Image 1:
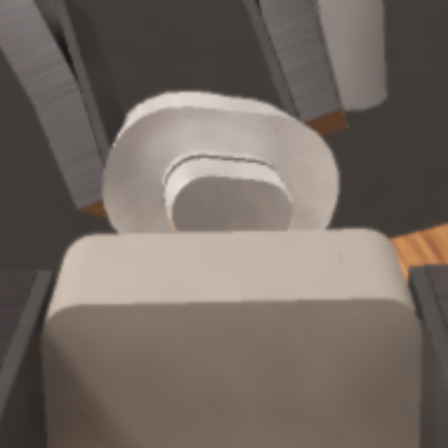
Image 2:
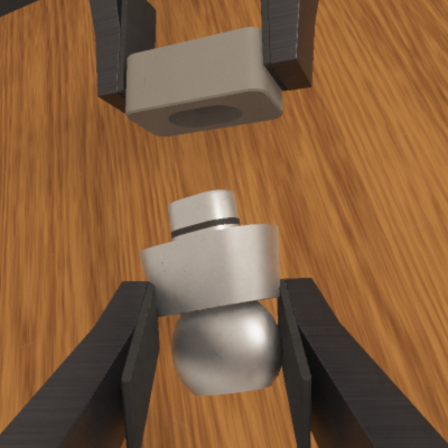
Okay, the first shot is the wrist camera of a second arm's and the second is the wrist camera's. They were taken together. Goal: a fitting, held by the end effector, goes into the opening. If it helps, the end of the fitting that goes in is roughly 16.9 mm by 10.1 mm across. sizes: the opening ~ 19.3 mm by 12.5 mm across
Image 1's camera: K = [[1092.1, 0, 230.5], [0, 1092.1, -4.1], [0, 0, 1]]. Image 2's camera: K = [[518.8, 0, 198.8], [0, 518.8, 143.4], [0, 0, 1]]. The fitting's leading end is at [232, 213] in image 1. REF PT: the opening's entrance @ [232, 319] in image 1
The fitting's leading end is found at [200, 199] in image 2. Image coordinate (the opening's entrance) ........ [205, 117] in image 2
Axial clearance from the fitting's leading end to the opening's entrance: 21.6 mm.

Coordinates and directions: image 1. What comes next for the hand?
Tilt the fitting's back end 7.8° to the right and 2.7° toward the viewer, pivoting on its leading end. Twist it 9.6° clockwise, as seen from its back end. Shift the fitting 3.3 mm away from the viewer. Then push it straight in.

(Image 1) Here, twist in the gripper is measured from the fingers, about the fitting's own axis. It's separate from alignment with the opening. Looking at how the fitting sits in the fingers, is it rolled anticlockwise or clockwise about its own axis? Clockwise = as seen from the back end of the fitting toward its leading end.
Anticlockwise

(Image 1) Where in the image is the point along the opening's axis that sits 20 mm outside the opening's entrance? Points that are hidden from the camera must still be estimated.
[231, 241]

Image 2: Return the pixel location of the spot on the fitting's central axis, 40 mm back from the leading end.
[230, 384]

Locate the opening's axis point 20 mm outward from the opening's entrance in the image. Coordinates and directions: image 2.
[206, 194]

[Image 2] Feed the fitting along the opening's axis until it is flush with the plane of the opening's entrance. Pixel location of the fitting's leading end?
[199, 112]

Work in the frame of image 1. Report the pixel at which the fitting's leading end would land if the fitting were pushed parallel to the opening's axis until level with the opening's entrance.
[233, 293]

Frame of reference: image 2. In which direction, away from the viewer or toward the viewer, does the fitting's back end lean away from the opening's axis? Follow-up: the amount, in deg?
Toward, 0.6°
